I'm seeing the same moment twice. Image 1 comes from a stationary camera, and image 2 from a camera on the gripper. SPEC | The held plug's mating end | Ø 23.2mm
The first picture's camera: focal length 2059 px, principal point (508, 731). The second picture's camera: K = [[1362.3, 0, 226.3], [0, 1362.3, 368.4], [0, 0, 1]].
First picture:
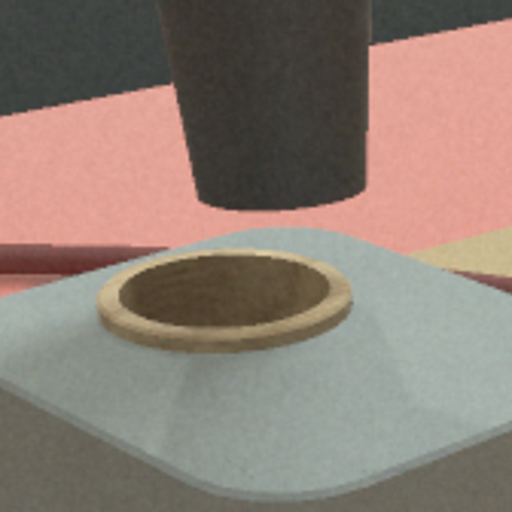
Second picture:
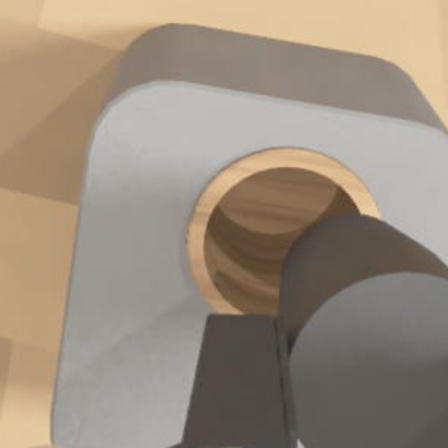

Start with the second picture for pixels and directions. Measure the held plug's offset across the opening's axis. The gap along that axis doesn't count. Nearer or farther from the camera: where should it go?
nearer
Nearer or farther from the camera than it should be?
farther
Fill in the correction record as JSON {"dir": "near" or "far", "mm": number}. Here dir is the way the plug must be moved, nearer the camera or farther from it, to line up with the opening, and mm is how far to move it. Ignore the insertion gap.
{"dir": "near", "mm": 3.7}
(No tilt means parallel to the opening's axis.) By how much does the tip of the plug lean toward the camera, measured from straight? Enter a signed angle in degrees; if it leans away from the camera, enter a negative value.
-4.2°
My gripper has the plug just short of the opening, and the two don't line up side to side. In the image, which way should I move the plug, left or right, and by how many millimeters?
Left, 7.7 mm
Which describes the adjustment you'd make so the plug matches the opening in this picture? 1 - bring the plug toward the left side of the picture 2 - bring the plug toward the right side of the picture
1
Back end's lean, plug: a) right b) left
a
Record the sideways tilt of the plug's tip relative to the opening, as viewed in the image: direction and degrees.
Left, 2.7°
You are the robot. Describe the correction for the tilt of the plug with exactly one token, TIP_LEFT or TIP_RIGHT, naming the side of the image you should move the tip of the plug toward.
TIP_RIGHT
